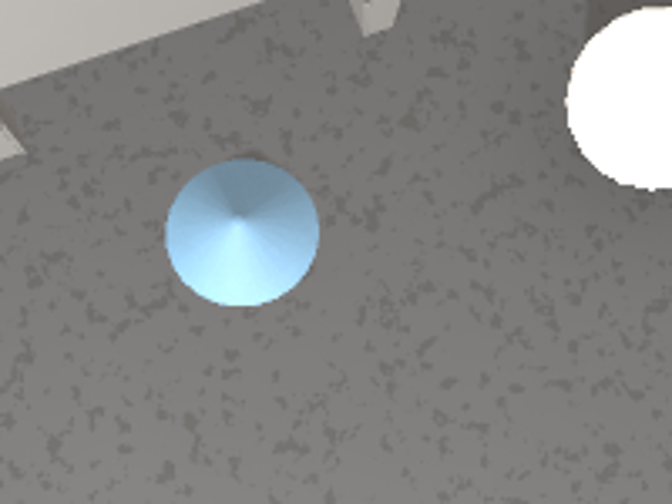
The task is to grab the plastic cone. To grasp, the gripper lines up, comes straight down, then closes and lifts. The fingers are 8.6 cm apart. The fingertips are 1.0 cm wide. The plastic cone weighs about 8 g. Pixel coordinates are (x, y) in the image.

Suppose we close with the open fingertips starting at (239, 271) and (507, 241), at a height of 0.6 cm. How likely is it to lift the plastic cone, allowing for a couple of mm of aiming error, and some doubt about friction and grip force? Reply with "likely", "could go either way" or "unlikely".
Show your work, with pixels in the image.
Way in: a finger hits the plastic cone at (236, 255).
Answer: unlikely
